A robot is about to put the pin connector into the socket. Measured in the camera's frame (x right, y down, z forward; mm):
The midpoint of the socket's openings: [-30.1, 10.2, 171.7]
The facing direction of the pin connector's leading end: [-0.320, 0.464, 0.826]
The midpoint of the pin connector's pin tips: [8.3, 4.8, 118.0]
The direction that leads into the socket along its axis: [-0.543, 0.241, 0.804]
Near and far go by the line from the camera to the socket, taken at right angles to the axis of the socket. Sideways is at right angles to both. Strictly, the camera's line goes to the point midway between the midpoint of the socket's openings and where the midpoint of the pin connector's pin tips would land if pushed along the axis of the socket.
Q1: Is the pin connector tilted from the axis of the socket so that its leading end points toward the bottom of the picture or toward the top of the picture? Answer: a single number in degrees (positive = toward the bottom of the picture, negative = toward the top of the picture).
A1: 17
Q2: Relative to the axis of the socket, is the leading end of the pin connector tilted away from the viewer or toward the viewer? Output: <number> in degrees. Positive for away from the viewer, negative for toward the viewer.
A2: 7
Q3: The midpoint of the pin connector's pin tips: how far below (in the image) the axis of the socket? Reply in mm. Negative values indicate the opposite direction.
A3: 11
